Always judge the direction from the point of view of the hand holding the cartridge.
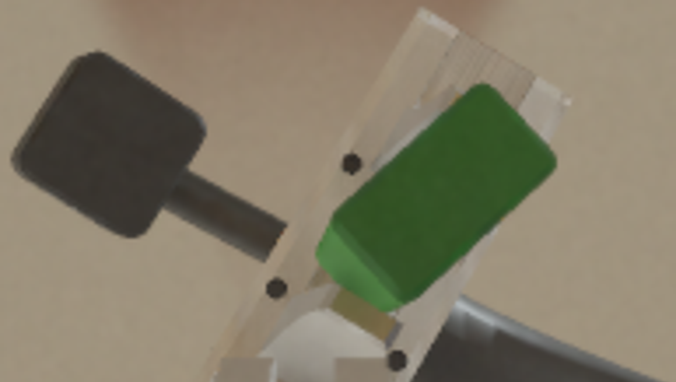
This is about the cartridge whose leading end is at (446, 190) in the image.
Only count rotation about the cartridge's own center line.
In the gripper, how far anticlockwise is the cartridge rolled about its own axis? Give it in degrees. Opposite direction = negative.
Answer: 16.7
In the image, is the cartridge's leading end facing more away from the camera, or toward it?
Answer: Toward
